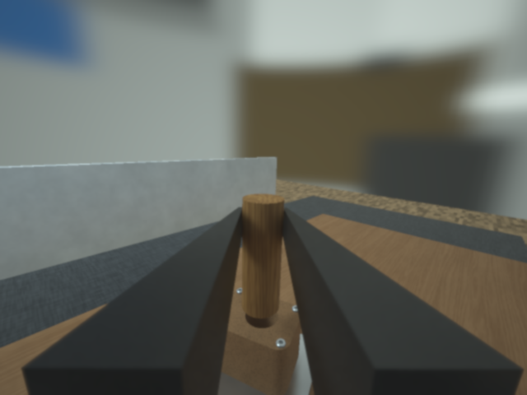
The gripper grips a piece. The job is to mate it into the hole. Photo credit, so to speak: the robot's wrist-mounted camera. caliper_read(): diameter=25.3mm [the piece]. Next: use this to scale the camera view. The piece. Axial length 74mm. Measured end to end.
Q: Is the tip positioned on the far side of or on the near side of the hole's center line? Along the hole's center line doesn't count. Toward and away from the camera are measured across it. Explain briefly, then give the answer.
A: Tip at [260, 304], hole at [261, 315]
Gap along the axis ≈ 22.8 mm
Pushed straight in, it lands at [259, 332]
Its miss has a component of 17.4 px to the near side
Scale that way ≈ 1.05 px/mm
Offset = 17.4 / 1.05 = 16.6 mm
Final answer: near side
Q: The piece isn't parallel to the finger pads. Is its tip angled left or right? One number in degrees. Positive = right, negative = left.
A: 0
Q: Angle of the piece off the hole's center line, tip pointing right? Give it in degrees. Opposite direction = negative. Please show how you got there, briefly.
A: Tip at [260, 304]
50 mm back along its center line: [262, 235]
If it were straight, that would be at [262, 235]
The difference has a component of 0.0 px left
At about 1.6 px/mm, that's 0.0 / 1.6 = 0.0 mm
Its top leans asin(0.0 / 50) = 0° that way
Final answer: 0
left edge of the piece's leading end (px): [241, 303]
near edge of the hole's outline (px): [261, 328]
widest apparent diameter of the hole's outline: 33 px
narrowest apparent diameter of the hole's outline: 24 px
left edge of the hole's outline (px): [245, 314]
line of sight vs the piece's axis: 52°
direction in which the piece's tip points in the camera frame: [-0.03, 0.97, 0.23]
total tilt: 0°
